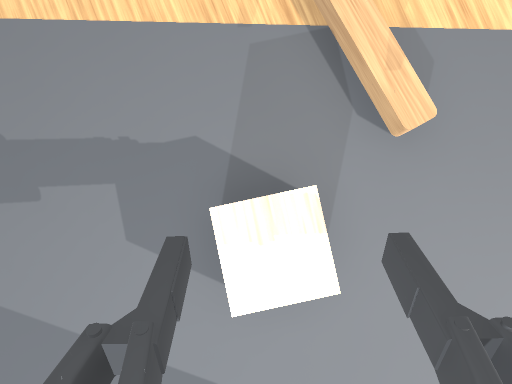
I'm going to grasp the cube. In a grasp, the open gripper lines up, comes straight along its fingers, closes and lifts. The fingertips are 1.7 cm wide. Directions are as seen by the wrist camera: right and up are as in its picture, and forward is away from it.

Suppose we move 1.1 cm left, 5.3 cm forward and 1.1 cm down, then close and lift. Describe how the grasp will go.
It's held firmly, and lifts cleanly.
